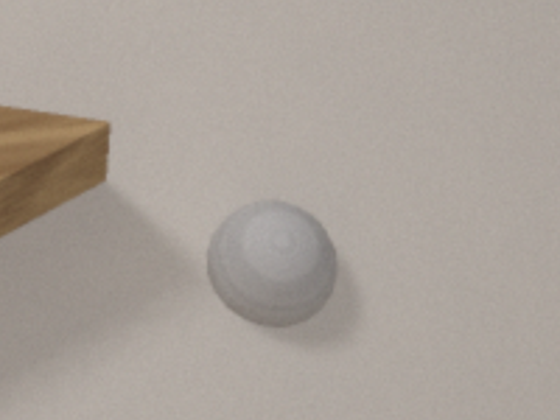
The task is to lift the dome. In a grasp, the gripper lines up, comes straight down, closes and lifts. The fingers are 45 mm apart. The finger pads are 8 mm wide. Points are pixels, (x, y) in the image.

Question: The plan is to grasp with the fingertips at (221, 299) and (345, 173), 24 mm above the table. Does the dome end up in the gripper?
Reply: No
